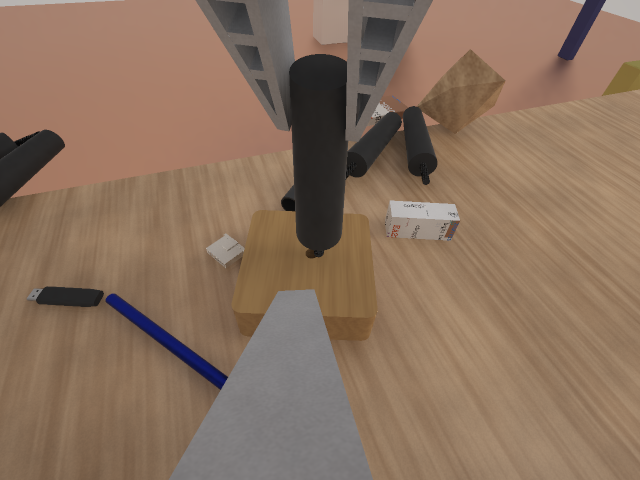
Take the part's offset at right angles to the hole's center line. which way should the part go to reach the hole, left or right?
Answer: left
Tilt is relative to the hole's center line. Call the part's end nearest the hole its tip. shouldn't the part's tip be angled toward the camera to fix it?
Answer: yes
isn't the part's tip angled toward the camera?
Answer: no
